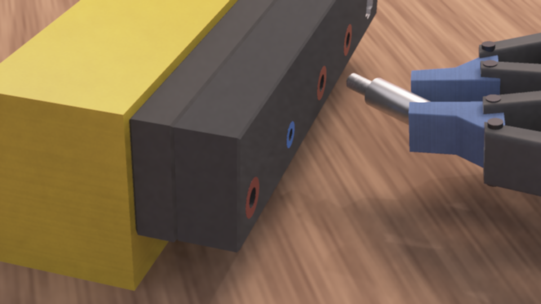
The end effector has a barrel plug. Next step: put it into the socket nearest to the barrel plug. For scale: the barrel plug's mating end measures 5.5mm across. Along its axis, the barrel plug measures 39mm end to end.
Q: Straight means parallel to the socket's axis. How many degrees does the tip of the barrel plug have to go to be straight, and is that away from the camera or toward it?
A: 26°, toward the camera
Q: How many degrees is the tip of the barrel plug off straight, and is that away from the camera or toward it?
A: 26°, away from the camera
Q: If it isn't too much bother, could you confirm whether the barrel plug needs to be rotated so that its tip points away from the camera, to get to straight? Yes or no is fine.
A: No
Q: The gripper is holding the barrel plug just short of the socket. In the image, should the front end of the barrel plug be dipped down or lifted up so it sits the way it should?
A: down
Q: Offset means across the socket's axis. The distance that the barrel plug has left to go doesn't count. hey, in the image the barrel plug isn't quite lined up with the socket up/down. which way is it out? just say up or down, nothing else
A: up
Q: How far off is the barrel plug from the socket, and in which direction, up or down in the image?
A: 2.5 mm up
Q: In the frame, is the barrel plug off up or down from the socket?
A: up
